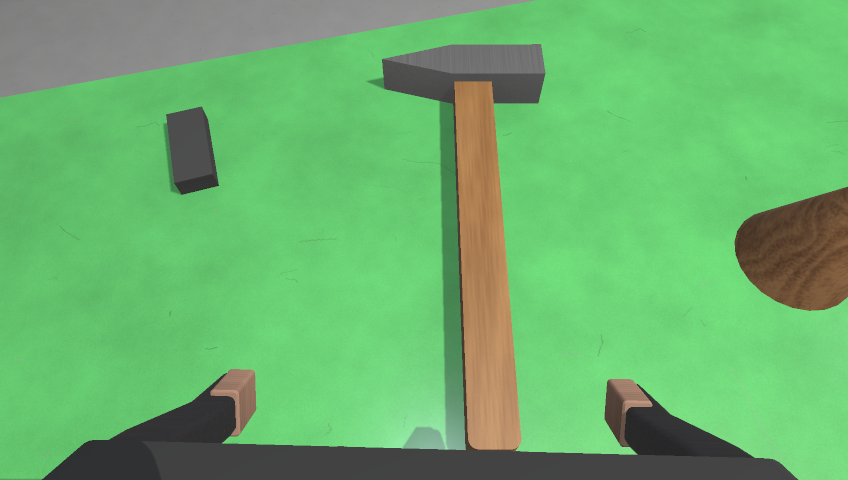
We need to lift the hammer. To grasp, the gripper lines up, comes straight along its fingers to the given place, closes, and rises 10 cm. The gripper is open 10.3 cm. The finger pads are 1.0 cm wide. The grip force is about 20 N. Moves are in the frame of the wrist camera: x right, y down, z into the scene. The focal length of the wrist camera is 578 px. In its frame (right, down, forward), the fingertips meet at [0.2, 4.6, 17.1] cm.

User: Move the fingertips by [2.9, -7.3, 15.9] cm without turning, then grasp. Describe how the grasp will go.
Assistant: It swings in the fingers, since they grip too far from its center of mass.
